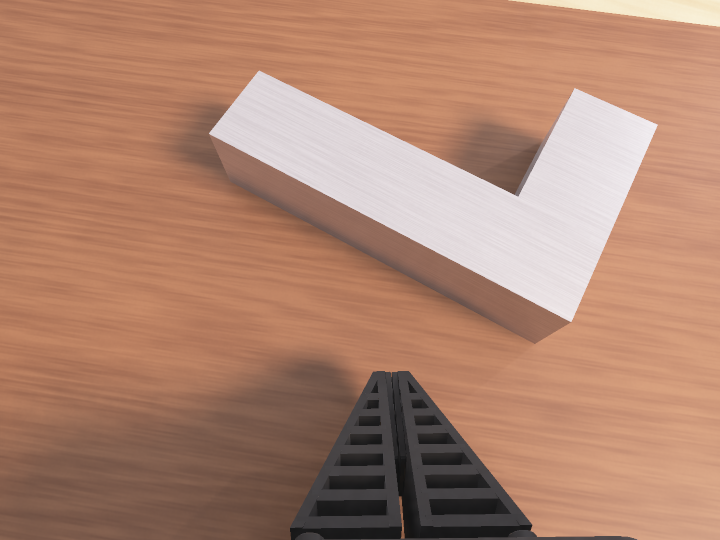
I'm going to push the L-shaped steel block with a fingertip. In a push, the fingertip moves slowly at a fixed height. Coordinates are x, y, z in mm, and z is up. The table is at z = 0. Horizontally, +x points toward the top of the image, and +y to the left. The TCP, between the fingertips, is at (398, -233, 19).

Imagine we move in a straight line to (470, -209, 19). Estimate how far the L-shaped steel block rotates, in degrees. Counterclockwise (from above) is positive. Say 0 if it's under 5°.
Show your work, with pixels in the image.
The push goes from (390, 390) to (309, 158).
In the image, it goes mostly up.
The center of mass is at (445, 200). Projected to the push's height, it's at (448, 194).
The push's line passes left of the center of mass.
Pushing up, left of the center of mass, turns it clockwise.
Answer: -15

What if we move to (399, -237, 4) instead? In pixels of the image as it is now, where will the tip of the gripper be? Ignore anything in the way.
(399, 394)

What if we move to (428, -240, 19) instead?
(414, 286)

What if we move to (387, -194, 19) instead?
(242, 435)

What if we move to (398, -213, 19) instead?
(316, 390)

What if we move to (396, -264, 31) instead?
(522, 396)

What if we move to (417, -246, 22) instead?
(436, 321)
